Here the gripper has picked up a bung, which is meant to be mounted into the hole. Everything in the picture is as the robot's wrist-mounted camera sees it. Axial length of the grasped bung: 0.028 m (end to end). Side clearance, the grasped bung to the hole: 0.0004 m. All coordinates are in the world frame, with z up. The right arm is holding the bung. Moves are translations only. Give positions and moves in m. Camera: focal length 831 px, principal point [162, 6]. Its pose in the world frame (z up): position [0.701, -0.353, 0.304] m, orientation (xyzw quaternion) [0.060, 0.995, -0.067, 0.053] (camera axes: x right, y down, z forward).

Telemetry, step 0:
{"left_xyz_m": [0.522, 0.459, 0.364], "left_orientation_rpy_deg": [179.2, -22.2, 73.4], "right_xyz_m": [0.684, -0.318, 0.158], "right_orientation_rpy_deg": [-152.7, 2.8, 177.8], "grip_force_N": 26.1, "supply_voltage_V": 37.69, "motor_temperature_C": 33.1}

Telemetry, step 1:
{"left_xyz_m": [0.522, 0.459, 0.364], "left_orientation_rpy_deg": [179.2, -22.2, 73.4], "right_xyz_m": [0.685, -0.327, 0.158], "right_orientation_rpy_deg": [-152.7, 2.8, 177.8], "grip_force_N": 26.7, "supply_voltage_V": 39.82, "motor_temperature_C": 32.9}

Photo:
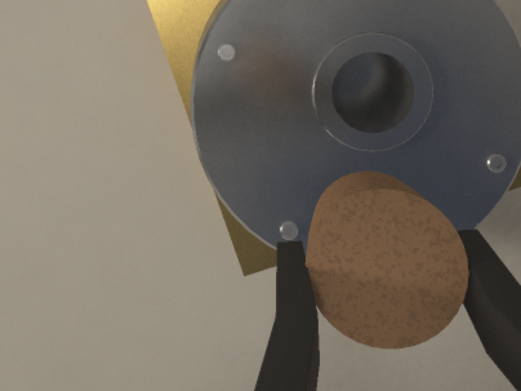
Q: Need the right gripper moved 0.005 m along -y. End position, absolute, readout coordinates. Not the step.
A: [0.685, -0.332, 0.158]

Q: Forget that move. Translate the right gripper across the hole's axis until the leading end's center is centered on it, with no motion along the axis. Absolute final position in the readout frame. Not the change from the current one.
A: [0.665, -0.335, 0.159]

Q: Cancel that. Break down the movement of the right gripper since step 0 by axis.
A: [0.001, -0.009, 0.000]

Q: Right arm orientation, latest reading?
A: [-152.7, 2.8, 177.8]
